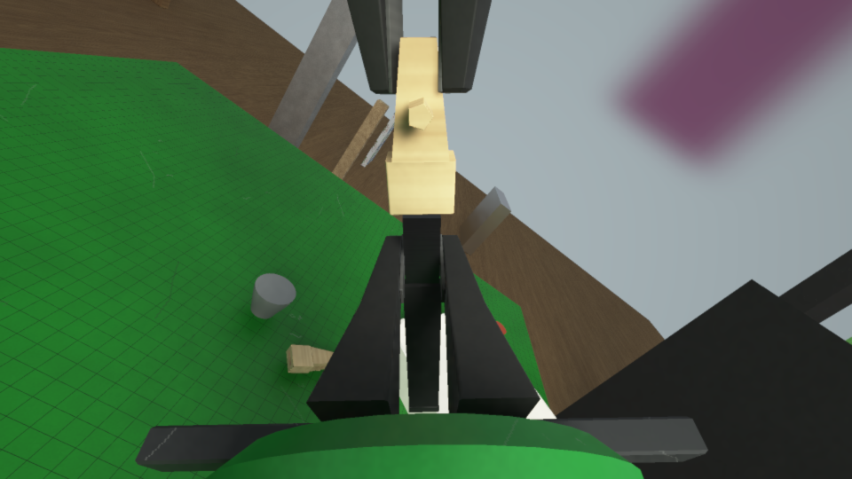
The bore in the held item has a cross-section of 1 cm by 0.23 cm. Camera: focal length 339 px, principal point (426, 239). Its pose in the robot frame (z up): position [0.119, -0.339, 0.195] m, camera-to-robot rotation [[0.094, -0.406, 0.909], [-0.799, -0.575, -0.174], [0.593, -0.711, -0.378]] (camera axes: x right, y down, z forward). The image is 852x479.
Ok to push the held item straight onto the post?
Yes. It's lined up and straight, so guide it straight on.
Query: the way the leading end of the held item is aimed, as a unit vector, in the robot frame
[0.14, -0.59, -0.80]
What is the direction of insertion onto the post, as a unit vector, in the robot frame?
[0.14, -0.58, -0.80]
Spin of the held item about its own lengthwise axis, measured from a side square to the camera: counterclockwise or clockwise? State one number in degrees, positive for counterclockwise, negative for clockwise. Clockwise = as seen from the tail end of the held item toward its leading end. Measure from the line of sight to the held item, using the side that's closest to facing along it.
0
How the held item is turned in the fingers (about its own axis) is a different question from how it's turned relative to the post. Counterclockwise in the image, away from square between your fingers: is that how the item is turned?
Yes
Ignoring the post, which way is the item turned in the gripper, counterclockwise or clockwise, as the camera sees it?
It's turned counterclockwise in the gripper.
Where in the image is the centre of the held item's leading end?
(421, 207)
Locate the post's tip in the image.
(421, 216)
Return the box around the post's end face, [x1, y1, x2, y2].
[402, 214, 441, 218]
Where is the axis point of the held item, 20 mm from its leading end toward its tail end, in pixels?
(420, 125)
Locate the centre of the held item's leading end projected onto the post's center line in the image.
(421, 207)
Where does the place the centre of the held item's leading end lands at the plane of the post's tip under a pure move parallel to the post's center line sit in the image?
(421, 216)
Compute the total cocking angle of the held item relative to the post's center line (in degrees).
0
